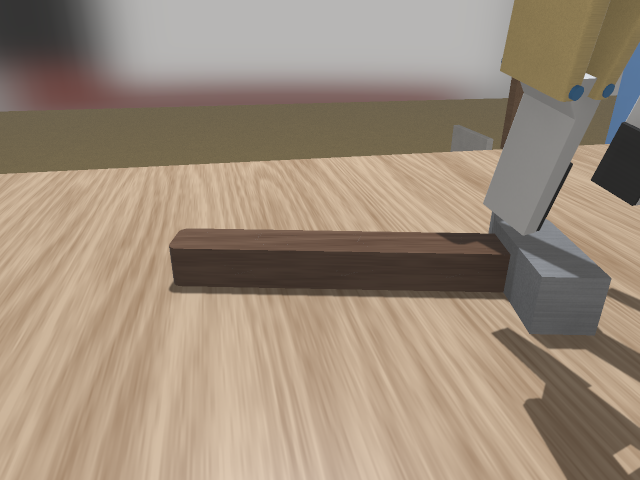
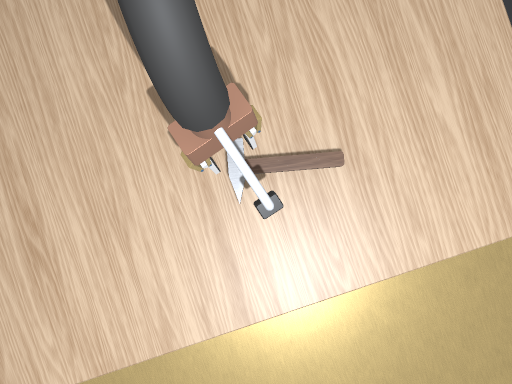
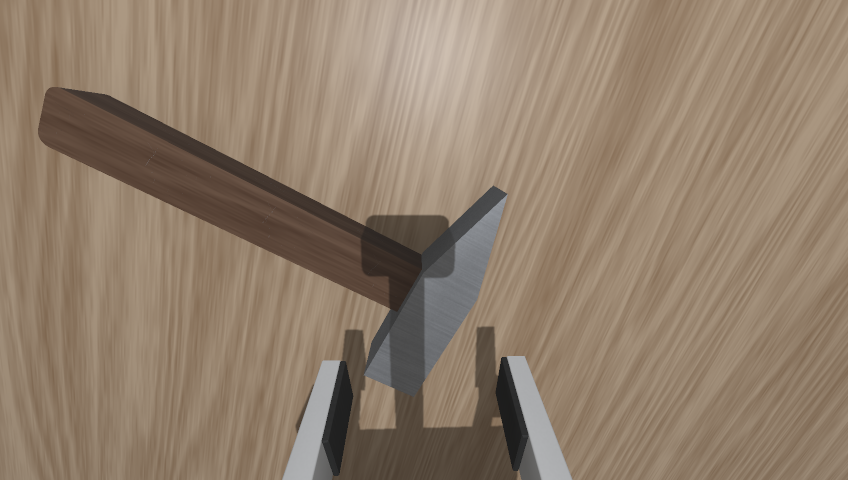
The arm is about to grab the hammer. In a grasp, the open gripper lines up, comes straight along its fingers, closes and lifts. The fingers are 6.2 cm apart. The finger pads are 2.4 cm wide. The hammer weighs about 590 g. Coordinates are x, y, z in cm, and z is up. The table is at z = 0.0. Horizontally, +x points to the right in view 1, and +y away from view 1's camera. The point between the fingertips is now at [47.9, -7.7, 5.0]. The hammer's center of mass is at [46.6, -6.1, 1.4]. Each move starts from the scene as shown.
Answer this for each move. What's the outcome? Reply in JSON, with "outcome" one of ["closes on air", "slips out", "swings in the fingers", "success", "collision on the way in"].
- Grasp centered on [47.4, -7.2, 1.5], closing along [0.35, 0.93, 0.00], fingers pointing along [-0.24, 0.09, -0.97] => {"outcome": "collision on the way in"}
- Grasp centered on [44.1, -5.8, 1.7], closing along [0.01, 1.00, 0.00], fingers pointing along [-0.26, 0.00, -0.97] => {"outcome": "success"}
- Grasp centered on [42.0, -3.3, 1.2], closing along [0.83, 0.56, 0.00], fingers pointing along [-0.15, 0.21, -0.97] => {"outcome": "collision on the way in"}
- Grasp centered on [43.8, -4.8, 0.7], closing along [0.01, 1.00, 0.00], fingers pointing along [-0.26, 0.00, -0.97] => {"outcome": "success"}
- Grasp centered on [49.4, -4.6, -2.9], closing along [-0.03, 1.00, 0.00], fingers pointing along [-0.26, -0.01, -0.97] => {"outcome": "collision on the way in"}
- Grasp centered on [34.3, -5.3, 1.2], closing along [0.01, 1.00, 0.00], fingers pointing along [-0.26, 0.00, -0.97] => {"outcome": "swings in the fingers"}
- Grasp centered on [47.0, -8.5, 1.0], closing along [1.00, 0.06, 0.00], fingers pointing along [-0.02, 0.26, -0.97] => {"outcome": "success"}
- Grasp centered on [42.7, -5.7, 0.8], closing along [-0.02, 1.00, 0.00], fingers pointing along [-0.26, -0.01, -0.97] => {"outcome": "success"}
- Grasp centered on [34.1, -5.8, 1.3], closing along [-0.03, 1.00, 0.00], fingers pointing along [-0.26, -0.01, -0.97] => {"outcome": "swings in the fingers"}
